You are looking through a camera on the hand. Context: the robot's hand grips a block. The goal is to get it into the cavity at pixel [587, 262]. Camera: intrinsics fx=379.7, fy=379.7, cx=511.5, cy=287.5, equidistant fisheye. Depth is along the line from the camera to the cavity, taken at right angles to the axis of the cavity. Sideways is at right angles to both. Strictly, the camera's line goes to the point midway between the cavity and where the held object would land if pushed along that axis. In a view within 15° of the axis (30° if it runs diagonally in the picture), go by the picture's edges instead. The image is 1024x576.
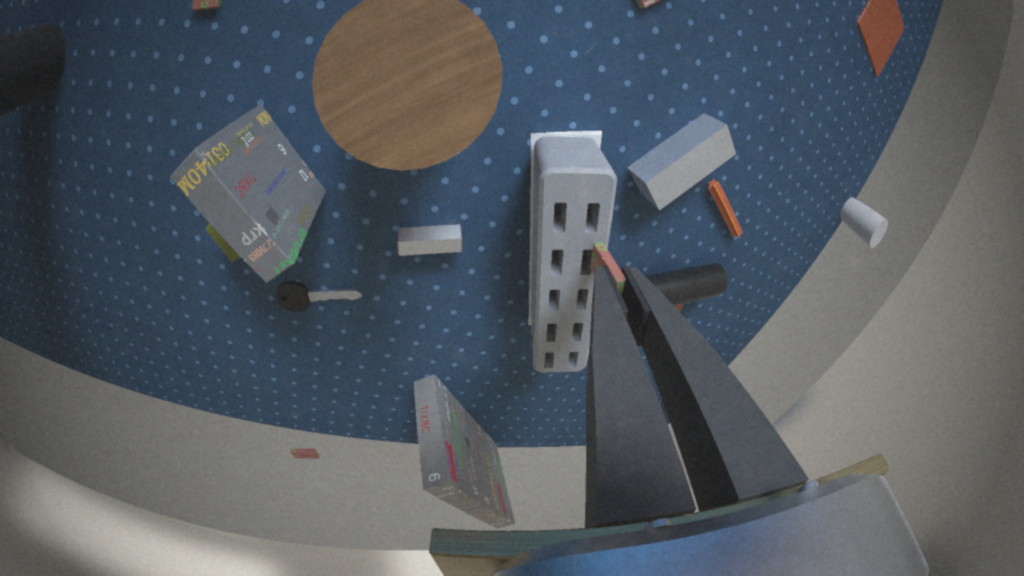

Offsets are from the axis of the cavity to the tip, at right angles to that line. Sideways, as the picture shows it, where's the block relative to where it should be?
Too far right
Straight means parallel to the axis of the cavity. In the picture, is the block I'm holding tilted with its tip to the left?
Yes
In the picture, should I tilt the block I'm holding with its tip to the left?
No
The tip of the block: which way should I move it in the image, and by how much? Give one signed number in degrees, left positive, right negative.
-9°
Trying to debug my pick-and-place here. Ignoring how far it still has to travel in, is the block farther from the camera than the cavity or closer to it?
Closer
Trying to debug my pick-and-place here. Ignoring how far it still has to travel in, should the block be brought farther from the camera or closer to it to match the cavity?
Farther
